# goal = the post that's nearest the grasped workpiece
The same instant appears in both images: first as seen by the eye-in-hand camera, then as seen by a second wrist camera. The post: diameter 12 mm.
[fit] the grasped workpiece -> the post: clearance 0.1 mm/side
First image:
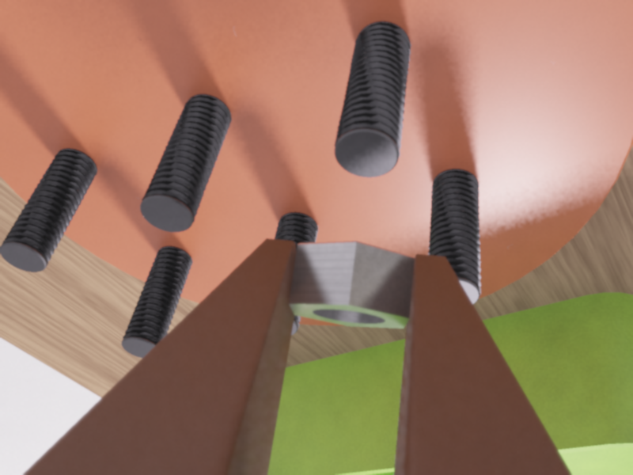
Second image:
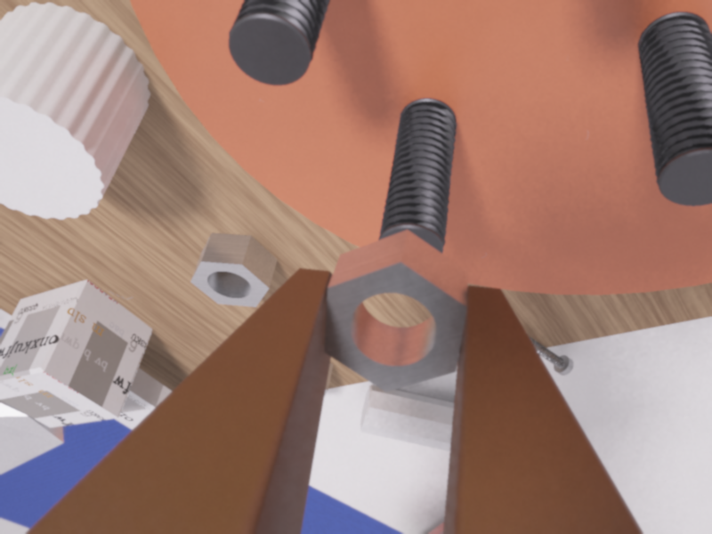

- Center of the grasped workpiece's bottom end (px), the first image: (355, 257)
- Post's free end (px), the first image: (366, 155)
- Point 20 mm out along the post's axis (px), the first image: (352, 242)
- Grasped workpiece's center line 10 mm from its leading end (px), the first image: (348, 315)
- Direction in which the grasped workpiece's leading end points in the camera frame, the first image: [0.13, -0.95, 0.27]
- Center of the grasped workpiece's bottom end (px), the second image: (400, 293)
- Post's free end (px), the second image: (410, 248)
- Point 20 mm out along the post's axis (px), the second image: (397, 344)
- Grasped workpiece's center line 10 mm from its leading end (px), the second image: (393, 329)
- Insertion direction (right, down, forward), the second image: [0.15, -0.79, 0.60]
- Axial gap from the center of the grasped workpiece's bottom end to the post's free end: 16.3 mm
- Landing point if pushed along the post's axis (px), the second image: (411, 214)
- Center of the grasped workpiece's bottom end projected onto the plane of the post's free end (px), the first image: (365, 190)
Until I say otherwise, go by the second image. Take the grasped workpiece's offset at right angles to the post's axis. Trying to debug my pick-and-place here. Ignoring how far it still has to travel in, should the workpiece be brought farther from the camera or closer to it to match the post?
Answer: Farther
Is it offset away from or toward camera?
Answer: Toward
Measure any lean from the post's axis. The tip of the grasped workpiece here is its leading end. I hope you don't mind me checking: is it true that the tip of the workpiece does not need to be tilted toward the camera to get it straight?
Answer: No
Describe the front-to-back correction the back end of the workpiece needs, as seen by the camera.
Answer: Leaning away from the camera
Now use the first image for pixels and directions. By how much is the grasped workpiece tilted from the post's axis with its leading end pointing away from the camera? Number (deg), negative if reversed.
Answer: -24
